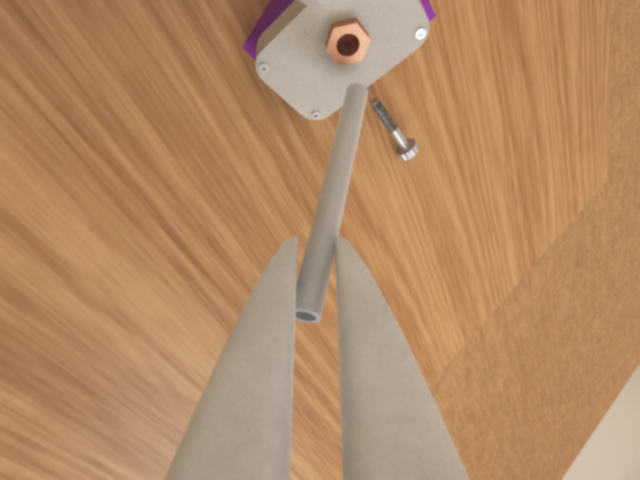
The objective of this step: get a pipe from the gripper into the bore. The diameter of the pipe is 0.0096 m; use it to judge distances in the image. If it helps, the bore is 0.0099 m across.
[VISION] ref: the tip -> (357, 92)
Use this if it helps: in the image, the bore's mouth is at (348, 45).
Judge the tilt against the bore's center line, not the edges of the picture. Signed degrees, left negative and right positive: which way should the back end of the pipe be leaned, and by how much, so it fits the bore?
+14.6°
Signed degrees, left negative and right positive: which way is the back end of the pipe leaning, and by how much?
-14.6°
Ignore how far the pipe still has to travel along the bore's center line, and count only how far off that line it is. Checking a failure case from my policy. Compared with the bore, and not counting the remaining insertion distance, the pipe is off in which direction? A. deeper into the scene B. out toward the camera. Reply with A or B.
A
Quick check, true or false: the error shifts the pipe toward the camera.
False
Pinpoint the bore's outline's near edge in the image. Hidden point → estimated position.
(345, 33)
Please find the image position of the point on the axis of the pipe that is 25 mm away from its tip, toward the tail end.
(348, 131)
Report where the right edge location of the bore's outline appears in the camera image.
(359, 42)
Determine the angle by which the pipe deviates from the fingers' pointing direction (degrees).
13.7
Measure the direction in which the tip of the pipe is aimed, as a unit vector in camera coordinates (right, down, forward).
[0.20, -0.82, 0.54]
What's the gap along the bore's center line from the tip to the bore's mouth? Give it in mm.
8.1 mm
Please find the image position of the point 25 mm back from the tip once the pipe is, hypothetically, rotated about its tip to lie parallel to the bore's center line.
(363, 129)
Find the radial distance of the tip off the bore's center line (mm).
17.5
